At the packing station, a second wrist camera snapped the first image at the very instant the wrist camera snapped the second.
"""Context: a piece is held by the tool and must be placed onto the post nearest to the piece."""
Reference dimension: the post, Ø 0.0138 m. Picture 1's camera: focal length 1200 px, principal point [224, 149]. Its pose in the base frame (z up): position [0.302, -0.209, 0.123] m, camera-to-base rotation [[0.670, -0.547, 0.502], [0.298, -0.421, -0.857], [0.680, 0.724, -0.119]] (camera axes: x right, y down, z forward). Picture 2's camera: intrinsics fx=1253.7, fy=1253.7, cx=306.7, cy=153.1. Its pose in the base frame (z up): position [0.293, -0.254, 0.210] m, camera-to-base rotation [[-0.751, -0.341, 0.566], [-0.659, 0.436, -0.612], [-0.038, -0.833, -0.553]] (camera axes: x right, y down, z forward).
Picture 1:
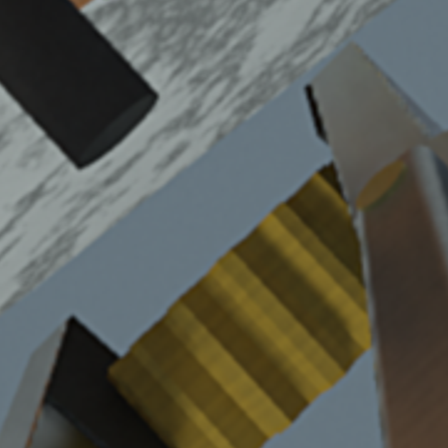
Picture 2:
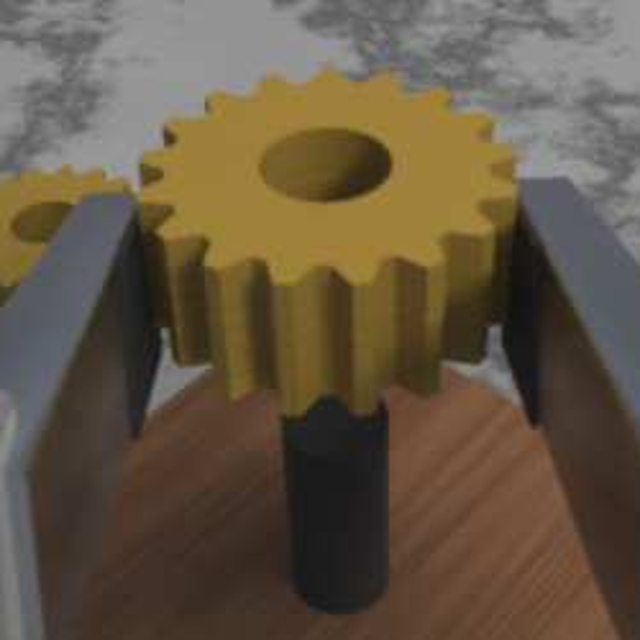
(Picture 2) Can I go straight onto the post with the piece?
Yes. It's lined up and straight, so guide it straight on.
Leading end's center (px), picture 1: [234, 257]
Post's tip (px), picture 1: [118, 131]
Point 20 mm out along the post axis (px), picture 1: [228, 250]
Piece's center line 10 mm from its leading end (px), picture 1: [290, 318]
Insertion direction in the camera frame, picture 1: [-0.68, -0.72, 0.12]
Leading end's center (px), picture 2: [330, 288]
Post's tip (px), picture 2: [334, 417]
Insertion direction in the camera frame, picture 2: [0.04, 0.83, 0.55]
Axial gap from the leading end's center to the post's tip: 21.1 mm
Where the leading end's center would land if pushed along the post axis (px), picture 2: [334, 417]
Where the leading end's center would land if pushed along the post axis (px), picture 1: [118, 131]
